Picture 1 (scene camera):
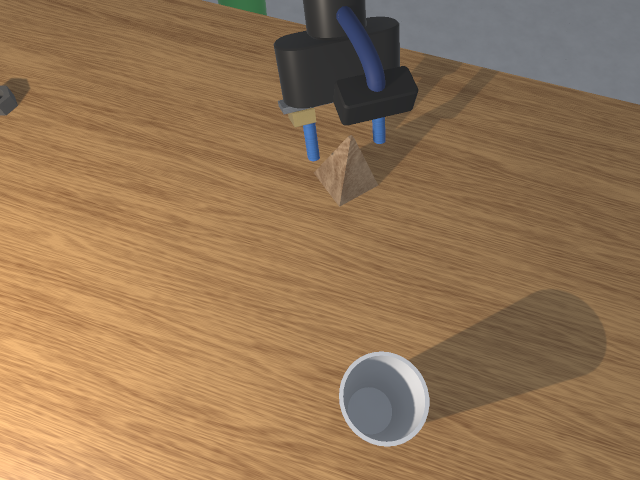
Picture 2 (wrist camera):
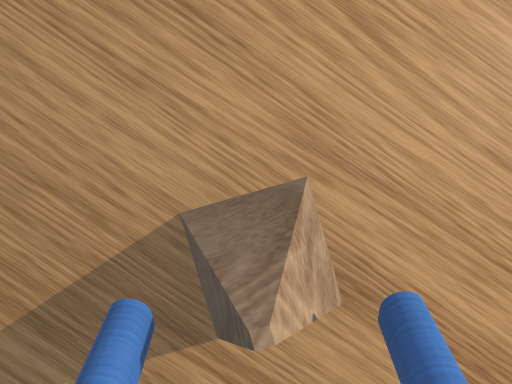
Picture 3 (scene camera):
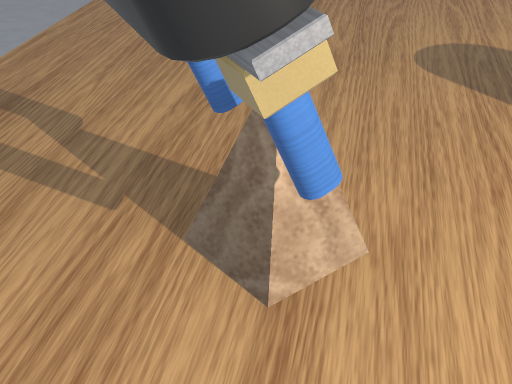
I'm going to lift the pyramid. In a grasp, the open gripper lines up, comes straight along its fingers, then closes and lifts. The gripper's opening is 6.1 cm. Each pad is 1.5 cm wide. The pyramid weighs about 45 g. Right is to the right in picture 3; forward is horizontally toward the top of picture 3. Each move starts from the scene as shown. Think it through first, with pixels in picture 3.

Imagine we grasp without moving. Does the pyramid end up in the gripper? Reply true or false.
Open fingertips: [235, 107] and [311, 176]
Their height above the table: 4.9 cm
Way in: clear.
The fingers overlap it by 1.7 cm from their tips.
Width at the pads: 2.1 cm
Once gripped, the pads press on it about 20° from head-on.
Weight: about 45 g
Center of mass: [276, 203]
The pads can hold that.
Answer: true

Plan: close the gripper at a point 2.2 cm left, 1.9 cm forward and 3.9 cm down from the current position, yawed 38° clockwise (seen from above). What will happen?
Open fingertips: [192, 244] and [232, 169]
Their height above the table: 1.0 cm
Way in: clear.
The fingers overlap it by 1.1 cm from their tips.
They meet a corner or a slope.
That's too steep for friction to hold.
Answer: It slips out as the fingers close.

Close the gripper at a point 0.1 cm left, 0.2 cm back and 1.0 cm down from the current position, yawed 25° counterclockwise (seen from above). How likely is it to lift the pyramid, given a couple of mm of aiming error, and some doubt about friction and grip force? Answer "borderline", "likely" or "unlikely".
Open fingertips: [207, 140] and [337, 193]
Their height above the table: 3.9 cm
Way in: clear.
The fingers overlap it by 2.0 cm from their tips.
Width at the pads: 2.7 cm
Once gripped, the pads press on it about 20° from head-on.
Weight: about 45 g
Center of mass: [276, 203]
The pads can hold that.
Answer: likely
